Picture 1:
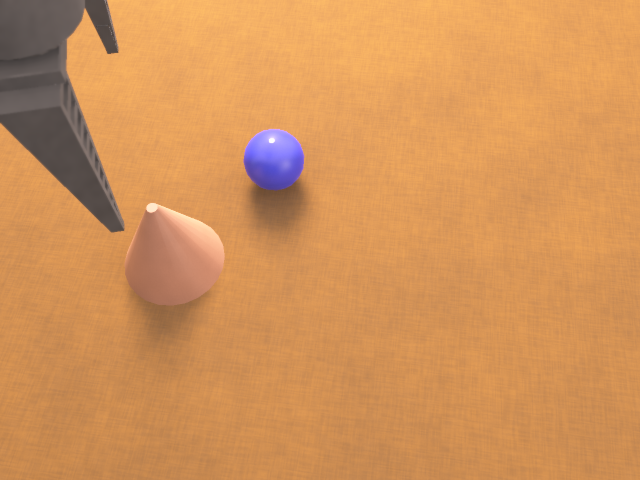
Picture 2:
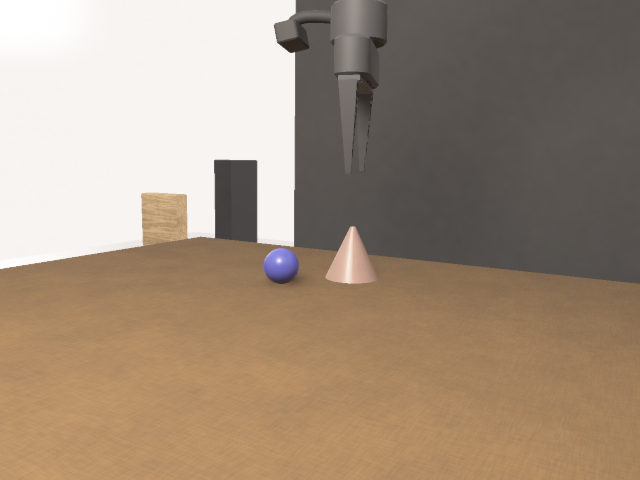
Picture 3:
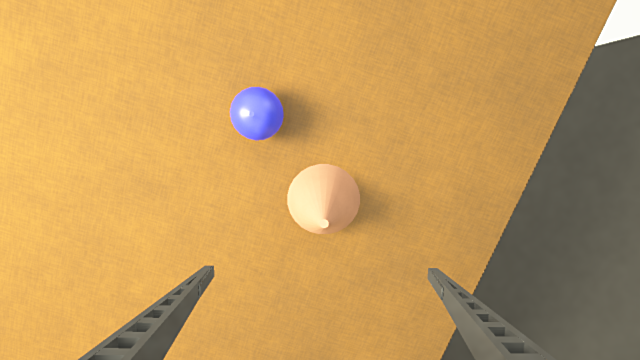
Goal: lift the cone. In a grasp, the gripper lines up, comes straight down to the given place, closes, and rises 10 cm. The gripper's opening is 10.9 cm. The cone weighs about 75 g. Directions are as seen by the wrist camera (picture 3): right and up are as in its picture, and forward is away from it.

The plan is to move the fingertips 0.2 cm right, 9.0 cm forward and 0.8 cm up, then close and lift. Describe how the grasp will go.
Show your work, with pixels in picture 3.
Open fingertips: (254, 227) and (391, 229)
Their height above the table: 4.2 cm
Way in: clear.
The fingers overlap it by 1.0 cm from their tips.
They meet a corner or a slope.
That's too steep for friction to hold.
Answer: It slips out as the fingers close.

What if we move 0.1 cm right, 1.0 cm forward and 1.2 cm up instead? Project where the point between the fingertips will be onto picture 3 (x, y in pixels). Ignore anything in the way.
(322, 243)

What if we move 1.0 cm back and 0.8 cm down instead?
(320, 294)

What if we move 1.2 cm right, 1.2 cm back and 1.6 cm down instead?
(345, 312)

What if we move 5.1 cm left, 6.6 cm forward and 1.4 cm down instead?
(250, 265)
